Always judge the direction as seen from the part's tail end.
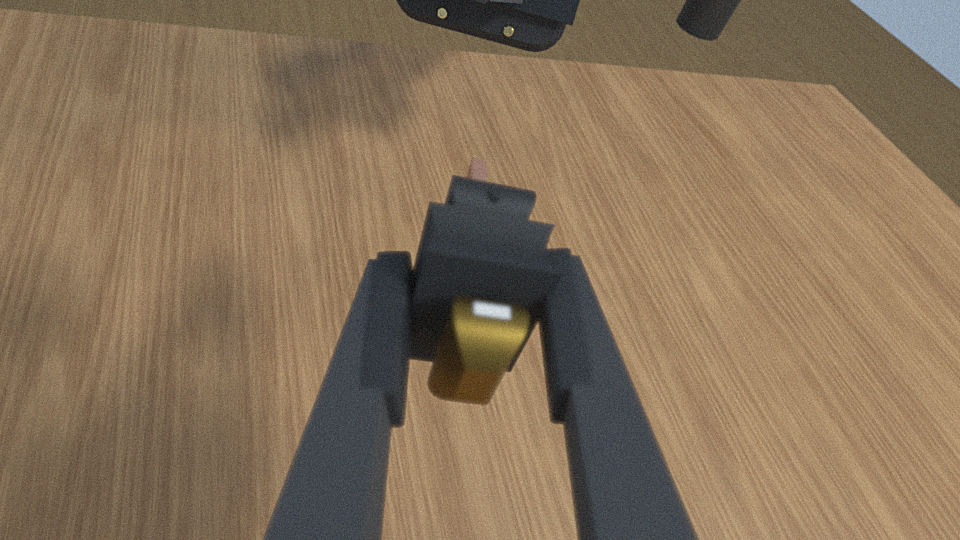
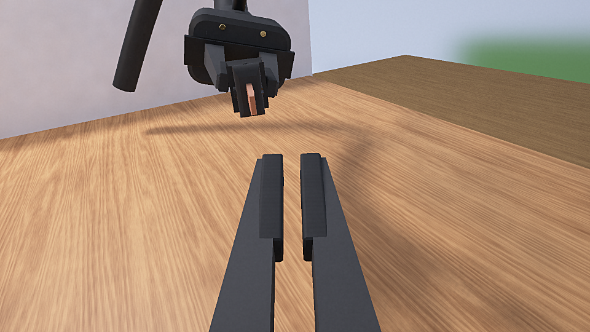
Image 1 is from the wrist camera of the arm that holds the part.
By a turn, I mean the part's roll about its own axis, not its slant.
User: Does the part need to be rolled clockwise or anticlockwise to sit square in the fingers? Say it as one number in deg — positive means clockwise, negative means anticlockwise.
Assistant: -15
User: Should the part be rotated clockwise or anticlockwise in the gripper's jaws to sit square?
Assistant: anticlockwise
